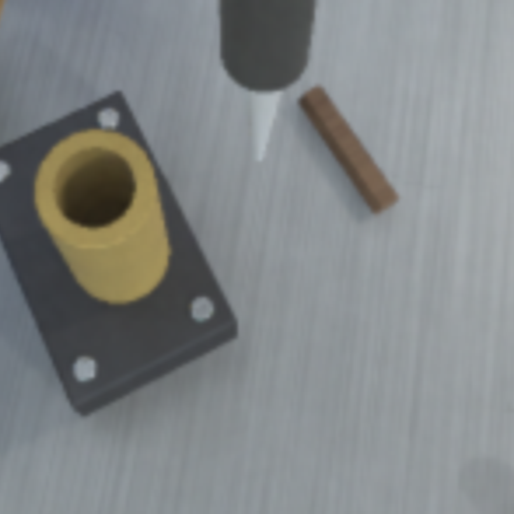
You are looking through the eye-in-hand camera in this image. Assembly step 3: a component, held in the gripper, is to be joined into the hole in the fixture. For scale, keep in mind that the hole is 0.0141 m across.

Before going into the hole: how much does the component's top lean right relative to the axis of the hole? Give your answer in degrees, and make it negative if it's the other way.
0
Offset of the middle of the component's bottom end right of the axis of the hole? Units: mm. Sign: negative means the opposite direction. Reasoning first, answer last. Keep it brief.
Tip at (258, 157), hole at (94, 187)
Gap along the axis ≈ 23.1 mm
Pushed straight in, it lands at (255, 197)
Its miss has a component of 157.0 px right
Scale that way ≈ 5.95 px/mm
Offset = 157.0 / 5.95 = 26.4 mm
Final answer: 26.4
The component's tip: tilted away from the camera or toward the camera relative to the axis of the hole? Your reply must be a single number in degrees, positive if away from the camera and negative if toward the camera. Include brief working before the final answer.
Tip at (258, 157)
30 mm back along its center line: (263, 73)
If it were straight, that would be at (264, 87)
The difference has a component of 13.6 px away from the camera
At about 7.49 px/mm, that's 13.6 / 7.49 = 1.8 mm
Its top leans asin(1.8 / 30) = 3° that way, so its tip points toward the camera
Final answer: -3
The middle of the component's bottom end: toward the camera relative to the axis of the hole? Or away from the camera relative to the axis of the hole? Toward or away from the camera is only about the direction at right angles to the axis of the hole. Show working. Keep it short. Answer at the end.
Tip at (258, 157), hole at (94, 187)
Gap along the axis ≈ 23.1 mm
Pushed straight in, it lands at (255, 197)
Its miss has a component of 35.7 px toward the camera
Scale that way ≈ 5.84 px/mm
Offset = 35.7 / 5.84 = 6.1 mm
Final answer: toward
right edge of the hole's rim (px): (135, 180)
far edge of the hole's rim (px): (89, 147)
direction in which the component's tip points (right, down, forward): [0.05, 0.49, 0.87]
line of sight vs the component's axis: 20°
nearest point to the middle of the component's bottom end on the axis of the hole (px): (78, 146)
